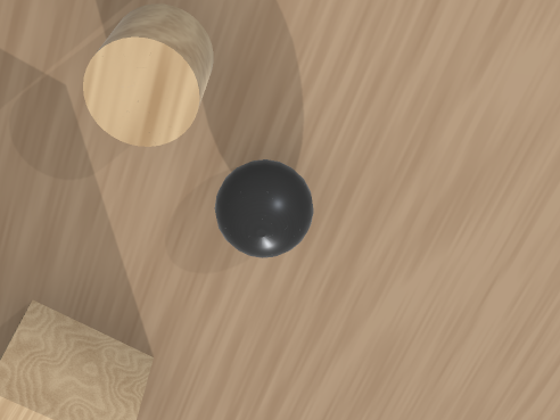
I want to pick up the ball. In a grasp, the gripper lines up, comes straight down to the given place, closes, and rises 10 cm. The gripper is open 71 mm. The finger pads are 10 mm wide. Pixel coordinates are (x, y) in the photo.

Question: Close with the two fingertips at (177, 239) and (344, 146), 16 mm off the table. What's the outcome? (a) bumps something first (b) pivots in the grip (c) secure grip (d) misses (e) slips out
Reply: c
